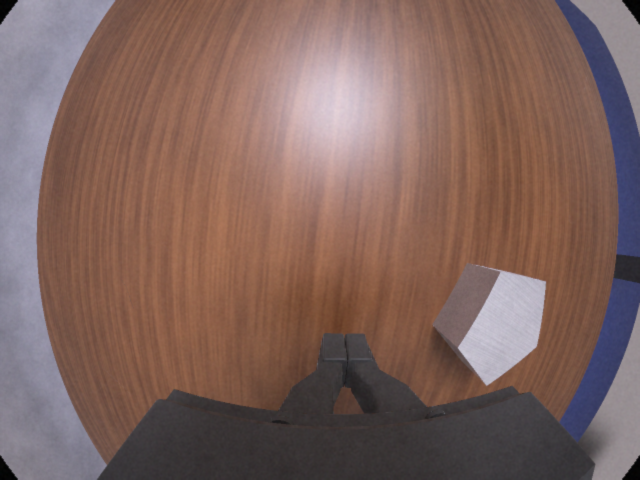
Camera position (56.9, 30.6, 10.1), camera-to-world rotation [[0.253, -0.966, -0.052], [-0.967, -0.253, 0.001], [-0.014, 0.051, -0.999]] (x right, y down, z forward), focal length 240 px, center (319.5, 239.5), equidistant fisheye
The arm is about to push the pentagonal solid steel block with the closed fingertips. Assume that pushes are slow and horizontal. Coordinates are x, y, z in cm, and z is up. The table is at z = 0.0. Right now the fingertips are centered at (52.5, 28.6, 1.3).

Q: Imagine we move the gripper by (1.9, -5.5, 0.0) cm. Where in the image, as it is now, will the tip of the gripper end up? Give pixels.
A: (467, 327)

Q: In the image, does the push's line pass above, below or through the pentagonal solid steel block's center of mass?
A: Through it

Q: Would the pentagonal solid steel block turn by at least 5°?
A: No

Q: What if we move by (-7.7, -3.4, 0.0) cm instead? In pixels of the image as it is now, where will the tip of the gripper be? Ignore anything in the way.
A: (359, 461)

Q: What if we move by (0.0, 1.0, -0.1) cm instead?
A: (319, 340)
